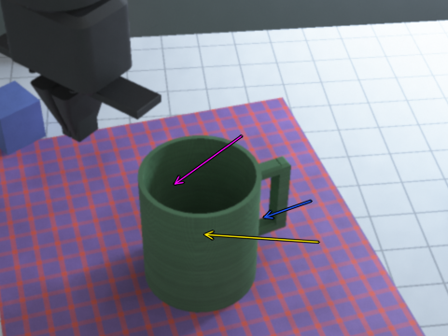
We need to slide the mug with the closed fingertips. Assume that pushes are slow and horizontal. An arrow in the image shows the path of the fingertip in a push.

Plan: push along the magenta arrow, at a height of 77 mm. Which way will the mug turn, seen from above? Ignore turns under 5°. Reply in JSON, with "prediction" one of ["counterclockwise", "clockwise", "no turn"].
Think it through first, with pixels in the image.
The push goes from (241, 136) to (175, 183).
In the image, it goes mostly left.
The center of mass is at (207, 228). Projected to the push's height, it's at (207, 192).
The push's line passes above the center of mass.
Pushing left, above the center of mass, turns it counterclockwise.
Answer: {"prediction": "counterclockwise"}
